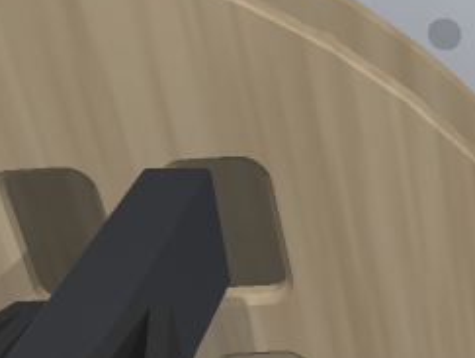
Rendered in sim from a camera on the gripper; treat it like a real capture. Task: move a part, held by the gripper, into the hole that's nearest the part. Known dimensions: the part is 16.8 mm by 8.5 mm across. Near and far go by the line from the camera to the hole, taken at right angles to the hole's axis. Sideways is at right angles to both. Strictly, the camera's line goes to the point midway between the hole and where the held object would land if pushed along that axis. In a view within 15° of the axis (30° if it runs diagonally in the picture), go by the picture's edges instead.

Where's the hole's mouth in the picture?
[227, 234]
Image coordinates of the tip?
[189, 224]
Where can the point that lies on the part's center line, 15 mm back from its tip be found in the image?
[152, 287]
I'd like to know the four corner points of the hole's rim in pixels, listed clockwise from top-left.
[162, 169], [258, 163], [288, 296], [198, 301]
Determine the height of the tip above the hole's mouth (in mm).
11.8 mm
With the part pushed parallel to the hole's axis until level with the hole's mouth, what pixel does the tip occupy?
[213, 182]
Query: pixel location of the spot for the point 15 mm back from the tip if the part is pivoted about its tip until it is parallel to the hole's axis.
[154, 288]
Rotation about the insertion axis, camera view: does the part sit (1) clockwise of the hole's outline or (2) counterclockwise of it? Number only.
1
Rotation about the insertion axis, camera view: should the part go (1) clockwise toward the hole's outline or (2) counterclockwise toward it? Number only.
2
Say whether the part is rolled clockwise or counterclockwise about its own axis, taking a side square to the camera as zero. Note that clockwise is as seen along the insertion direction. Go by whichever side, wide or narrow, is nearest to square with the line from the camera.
Counterclockwise
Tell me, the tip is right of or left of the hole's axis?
Left
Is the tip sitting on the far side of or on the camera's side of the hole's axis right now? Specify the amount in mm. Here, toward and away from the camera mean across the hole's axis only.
Camera's side, 6.7 mm
